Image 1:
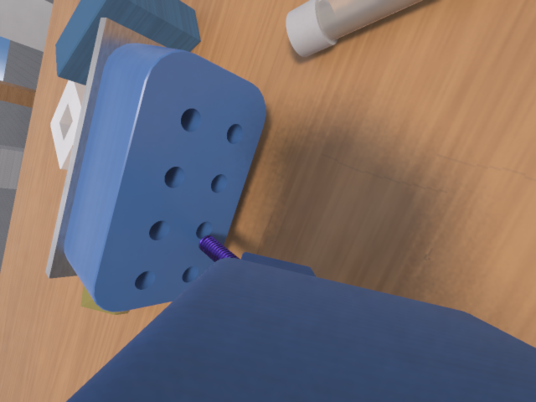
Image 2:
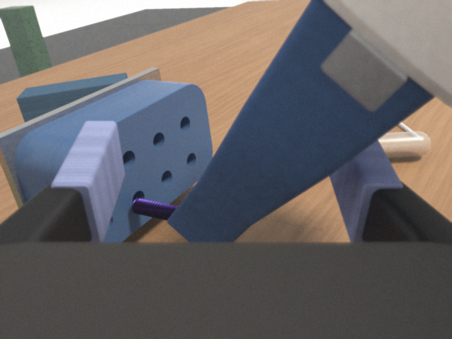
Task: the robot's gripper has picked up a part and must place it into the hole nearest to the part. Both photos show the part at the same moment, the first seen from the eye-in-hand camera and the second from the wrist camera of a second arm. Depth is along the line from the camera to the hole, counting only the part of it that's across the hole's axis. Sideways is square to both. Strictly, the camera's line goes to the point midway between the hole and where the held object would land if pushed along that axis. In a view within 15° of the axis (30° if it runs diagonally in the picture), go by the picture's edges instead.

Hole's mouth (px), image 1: [204, 230]
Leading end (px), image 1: [206, 242]
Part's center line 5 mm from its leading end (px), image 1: [214, 249]
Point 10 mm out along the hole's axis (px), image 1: [222, 243]
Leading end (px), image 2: [137, 205]
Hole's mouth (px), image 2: [138, 199]
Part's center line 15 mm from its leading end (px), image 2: [167, 212]
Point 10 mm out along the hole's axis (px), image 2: [158, 204]
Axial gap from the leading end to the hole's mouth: 2.3 mm
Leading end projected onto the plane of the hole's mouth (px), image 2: [132, 204]
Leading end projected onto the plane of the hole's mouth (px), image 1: [202, 239]
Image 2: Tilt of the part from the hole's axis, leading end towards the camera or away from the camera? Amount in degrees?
Away, 2 degrees
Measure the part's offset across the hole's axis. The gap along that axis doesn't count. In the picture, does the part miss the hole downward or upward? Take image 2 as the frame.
It misses downward in the picture.
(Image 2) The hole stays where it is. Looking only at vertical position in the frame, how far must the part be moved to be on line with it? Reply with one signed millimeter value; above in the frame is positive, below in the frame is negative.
+2.6 mm
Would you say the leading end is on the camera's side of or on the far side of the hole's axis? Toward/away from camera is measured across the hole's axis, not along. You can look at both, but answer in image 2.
Camera's side
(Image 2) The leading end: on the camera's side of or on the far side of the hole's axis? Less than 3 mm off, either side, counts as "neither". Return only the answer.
neither
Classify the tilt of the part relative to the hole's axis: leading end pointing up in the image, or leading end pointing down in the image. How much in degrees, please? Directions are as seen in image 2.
Down, 3 degrees
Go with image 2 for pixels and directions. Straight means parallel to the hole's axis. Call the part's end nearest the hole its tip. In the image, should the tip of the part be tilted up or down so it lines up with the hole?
up
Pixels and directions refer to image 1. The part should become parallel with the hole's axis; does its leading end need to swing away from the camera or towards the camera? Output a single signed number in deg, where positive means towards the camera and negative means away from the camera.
3
